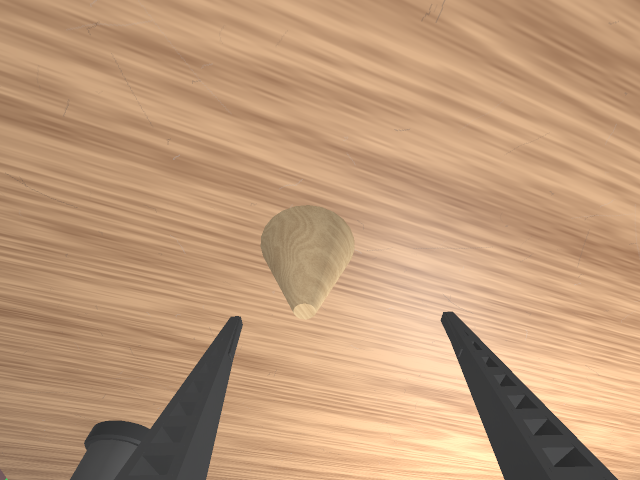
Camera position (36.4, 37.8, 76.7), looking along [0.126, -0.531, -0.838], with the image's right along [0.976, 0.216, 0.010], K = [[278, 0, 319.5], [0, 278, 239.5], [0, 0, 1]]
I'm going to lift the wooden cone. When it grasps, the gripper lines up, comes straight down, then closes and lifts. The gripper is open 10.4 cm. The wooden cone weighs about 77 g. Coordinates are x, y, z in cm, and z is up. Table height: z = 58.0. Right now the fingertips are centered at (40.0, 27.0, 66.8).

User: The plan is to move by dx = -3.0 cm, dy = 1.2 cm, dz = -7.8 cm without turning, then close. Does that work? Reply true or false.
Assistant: false

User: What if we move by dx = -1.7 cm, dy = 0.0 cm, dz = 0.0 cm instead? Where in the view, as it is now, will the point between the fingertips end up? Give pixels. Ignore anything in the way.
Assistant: (310, 313)

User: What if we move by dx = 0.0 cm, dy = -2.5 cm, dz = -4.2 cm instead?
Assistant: (327, 294)

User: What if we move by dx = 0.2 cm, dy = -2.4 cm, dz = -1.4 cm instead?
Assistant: (332, 326)

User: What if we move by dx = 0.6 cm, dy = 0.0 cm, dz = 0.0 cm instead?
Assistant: (353, 319)

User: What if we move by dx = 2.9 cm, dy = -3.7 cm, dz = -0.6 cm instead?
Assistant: (371, 356)

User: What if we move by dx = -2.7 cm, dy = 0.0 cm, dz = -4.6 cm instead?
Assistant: (296, 257)
